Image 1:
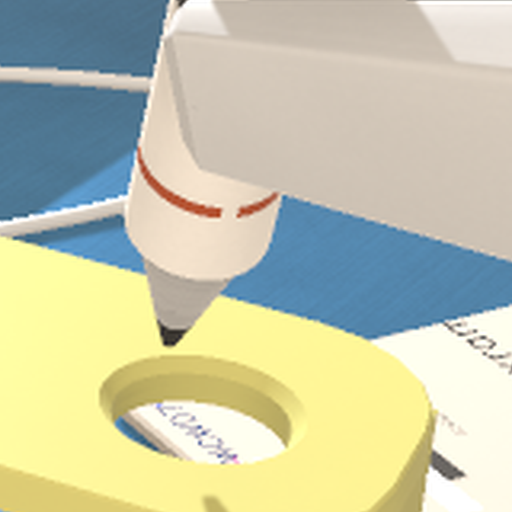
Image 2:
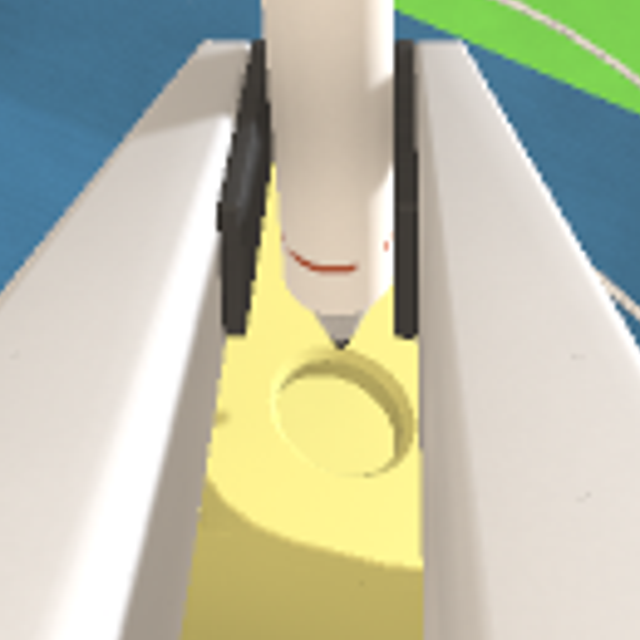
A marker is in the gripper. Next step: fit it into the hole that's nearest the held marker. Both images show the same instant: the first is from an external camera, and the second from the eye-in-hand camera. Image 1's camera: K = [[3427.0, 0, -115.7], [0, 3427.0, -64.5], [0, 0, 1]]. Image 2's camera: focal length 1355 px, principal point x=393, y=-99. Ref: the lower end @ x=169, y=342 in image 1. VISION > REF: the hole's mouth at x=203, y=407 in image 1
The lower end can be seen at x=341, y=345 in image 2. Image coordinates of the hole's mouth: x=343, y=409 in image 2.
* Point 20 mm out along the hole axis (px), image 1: x=224, y=247
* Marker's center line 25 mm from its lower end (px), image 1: x=206, y=187
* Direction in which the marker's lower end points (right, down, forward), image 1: [-0.10, 0.73, 0.68]
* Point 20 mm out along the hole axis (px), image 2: x=385, y=322
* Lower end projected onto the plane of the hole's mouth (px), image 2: x=324, y=383
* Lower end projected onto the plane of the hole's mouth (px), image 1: x=160, y=412
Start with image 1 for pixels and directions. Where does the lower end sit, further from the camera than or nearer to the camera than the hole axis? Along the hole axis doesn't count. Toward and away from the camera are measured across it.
Nearer
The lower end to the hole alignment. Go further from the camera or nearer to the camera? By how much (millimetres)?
Further, 2.3 mm
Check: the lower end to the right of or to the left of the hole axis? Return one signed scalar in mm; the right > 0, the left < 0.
-4.6
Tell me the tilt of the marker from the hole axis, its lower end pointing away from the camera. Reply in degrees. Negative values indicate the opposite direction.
20
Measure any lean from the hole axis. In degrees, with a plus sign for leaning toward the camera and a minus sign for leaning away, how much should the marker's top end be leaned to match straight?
-20°
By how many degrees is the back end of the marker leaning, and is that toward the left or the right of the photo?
4°, toward the right.
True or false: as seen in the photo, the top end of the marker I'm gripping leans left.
False
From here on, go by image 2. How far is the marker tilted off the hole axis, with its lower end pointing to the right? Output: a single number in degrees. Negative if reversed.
15
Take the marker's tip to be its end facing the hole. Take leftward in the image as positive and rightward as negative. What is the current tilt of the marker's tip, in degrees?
-15°
